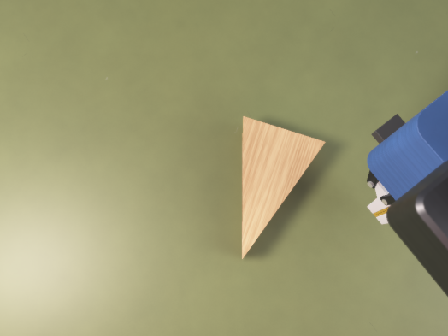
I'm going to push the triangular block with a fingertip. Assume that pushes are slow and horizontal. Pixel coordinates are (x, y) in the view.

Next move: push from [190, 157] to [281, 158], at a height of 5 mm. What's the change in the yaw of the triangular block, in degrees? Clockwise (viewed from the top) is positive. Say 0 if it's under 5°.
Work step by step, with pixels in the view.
In the view, it goes mostly right.
The center of mass is at [269, 174].
The push's line passes above the center of mass.
Pushing right, above the center of mass, turns it clockwise.
Answer: 47
